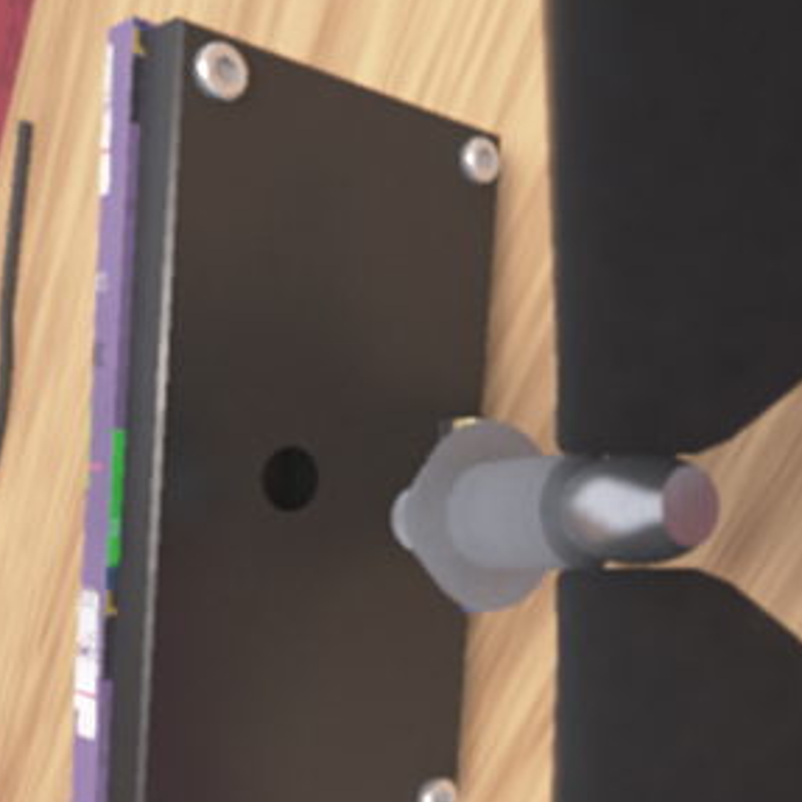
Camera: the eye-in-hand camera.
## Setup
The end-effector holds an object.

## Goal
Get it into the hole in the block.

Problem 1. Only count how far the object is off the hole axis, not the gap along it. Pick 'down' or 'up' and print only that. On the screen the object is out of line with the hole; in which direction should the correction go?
up
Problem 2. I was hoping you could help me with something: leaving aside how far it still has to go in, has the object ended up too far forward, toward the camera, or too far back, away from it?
back
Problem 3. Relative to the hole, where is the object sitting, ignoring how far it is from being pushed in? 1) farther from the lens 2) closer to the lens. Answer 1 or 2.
1
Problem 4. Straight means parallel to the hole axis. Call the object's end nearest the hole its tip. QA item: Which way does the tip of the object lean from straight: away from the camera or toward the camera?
The tip leans 11° away from the camera.
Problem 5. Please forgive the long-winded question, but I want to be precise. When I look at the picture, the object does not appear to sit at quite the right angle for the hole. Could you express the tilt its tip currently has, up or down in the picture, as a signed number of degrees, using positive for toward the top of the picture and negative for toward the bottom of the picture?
-6°
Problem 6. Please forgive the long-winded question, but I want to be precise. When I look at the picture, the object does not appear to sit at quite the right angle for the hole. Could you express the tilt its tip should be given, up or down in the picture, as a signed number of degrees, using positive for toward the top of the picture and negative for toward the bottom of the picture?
+6°
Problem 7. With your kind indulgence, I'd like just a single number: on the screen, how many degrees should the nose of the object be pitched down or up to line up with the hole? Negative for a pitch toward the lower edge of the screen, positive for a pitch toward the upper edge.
+6°
